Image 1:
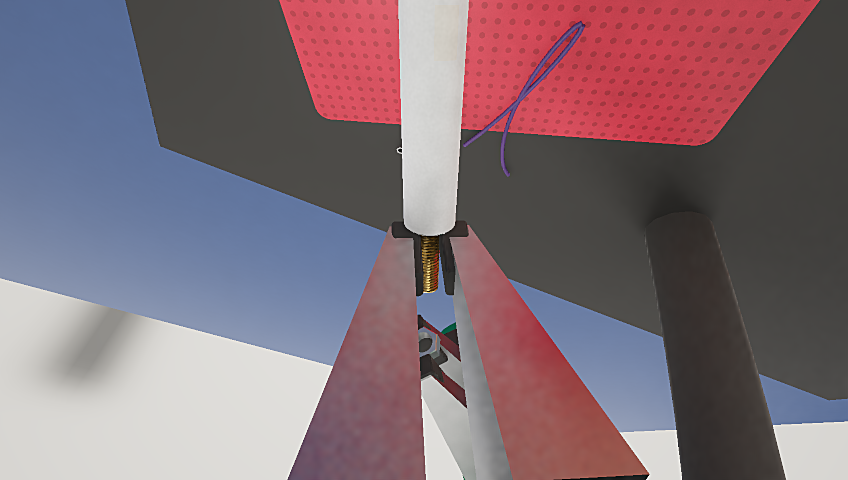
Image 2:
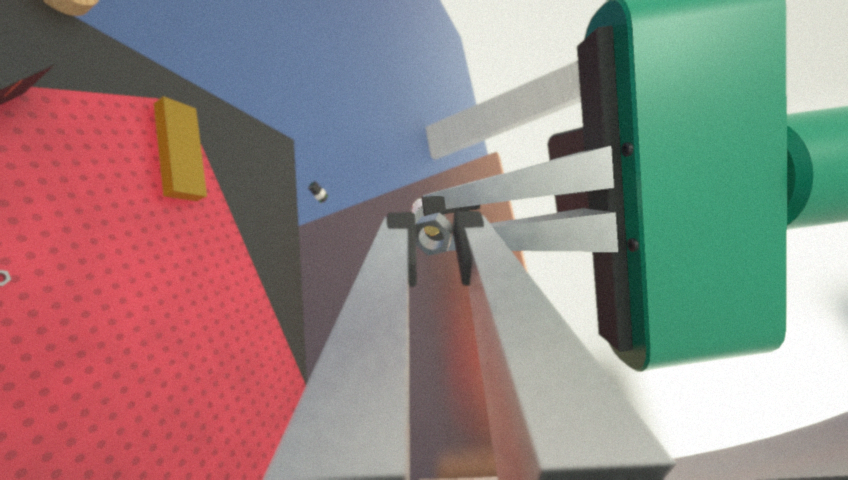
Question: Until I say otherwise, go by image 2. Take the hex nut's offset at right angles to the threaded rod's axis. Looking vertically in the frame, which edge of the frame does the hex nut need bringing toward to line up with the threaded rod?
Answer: The bottom edge

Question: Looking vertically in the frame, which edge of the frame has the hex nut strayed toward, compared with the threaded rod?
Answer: The top edge

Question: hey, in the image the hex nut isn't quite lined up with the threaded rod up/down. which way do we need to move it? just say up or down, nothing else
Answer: down

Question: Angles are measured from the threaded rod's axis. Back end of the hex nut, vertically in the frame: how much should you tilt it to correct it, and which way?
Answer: 18°, up

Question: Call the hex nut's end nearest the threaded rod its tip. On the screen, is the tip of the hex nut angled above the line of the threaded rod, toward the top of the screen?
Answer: Yes

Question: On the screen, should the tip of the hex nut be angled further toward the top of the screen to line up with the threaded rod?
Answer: No

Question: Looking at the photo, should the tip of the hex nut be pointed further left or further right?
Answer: It should be pointed further left.

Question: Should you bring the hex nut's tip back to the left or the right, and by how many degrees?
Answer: The left, 17°

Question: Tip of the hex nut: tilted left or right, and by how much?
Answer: Right by 17°
